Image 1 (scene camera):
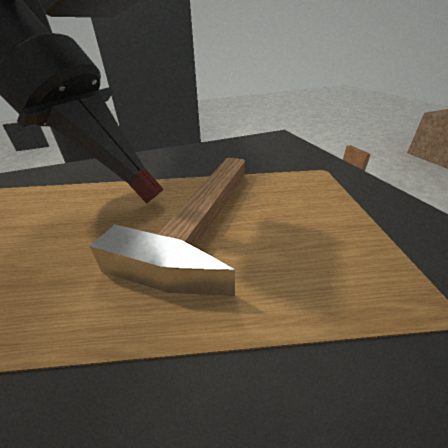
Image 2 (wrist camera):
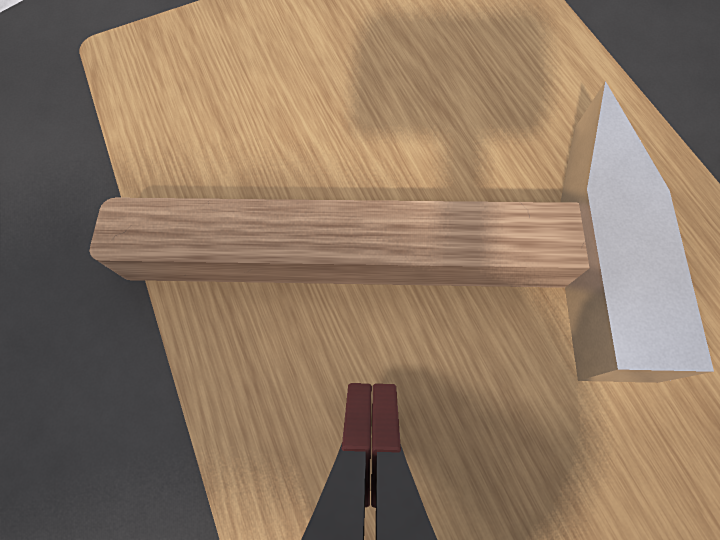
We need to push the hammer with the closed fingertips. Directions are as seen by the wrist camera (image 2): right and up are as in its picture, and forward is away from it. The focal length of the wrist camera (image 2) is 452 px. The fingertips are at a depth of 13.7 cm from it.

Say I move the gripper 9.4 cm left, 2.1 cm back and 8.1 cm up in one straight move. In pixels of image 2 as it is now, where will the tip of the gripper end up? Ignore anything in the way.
(4, 118)

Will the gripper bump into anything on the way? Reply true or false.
false
